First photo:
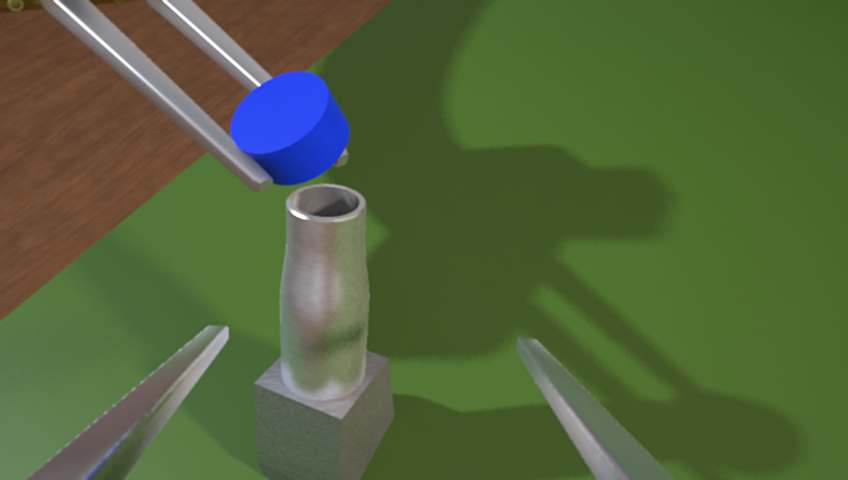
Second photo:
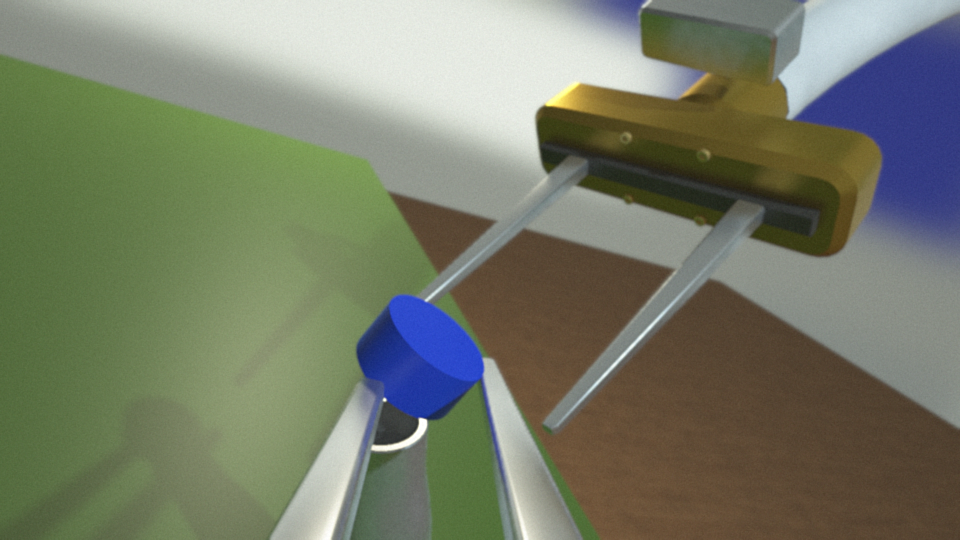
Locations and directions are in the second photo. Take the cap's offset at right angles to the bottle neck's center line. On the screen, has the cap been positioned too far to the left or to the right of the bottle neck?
It has been positioned too far to the right.
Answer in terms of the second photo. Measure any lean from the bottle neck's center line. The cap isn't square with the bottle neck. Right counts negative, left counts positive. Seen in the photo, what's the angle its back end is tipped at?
-34°
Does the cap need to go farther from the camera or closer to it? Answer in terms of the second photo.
Farther from the camera, by 4.4 mm.
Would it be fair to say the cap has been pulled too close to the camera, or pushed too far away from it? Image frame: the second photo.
pulled
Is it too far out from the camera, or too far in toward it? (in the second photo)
Too far in toward the camera, 4.4 mm.
